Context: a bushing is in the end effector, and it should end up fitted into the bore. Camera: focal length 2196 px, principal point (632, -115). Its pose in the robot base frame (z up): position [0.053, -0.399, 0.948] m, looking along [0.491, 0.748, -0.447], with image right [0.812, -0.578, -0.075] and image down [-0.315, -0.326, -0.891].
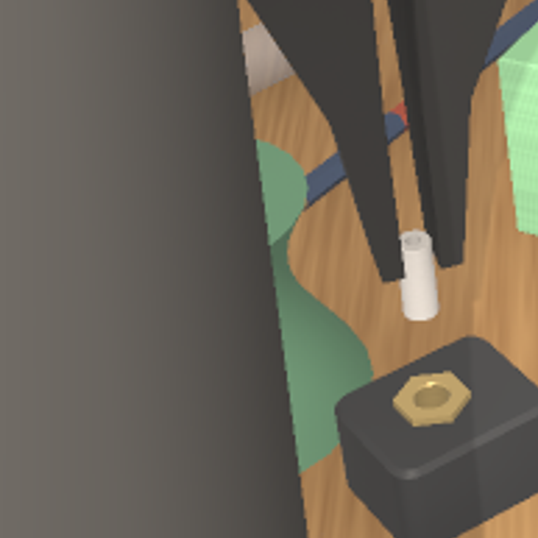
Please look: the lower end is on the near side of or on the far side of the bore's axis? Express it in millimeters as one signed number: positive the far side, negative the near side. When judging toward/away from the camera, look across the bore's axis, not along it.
-3.0
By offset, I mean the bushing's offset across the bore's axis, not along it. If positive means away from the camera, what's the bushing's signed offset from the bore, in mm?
-3.0 mm
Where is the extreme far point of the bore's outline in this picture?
(429, 384)
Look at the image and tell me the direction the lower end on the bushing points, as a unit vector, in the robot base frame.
[-0.01, 0.04, -1.00]
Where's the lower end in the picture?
(421, 309)
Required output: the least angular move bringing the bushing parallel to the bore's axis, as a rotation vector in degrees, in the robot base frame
[-2, 0, 0]
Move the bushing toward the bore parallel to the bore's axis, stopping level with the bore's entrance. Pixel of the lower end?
(435, 404)
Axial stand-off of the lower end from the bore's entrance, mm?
25.0 mm
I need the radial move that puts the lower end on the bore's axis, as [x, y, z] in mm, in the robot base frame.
[0.8, 3.0, 0.0]
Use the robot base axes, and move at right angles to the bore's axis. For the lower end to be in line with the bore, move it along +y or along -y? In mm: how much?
3.0 mm +y
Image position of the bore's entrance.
(431, 395)
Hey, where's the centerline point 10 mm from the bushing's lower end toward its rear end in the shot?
(416, 271)
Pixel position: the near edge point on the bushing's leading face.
(422, 320)
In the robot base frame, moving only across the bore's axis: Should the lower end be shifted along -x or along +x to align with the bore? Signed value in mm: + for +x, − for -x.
+0.8
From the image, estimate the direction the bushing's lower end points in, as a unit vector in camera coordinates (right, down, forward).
[0.05, 0.88, 0.47]
